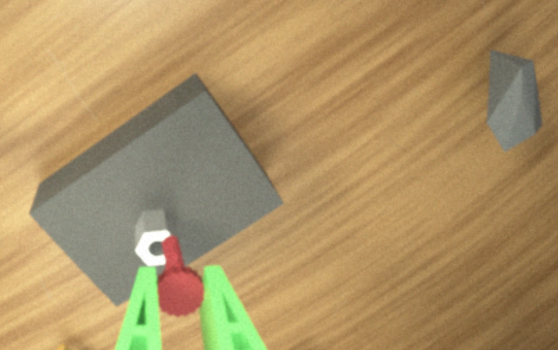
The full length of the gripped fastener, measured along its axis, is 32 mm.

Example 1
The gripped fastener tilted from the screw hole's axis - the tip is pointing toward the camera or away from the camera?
Away
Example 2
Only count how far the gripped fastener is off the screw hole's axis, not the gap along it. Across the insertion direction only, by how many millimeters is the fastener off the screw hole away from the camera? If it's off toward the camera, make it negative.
-5 mm
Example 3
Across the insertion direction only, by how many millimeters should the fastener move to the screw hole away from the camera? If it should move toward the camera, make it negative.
+5 mm
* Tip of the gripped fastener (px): (170, 242)
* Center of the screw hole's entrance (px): (157, 248)
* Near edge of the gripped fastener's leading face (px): (169, 235)
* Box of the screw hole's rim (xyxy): [147, 239, 167, 257]
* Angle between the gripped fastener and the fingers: 19.5 deg
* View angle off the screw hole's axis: 32.5 deg
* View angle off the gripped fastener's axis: 23.1 deg
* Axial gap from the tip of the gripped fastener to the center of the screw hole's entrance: 6 mm
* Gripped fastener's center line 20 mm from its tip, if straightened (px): (176, 283)
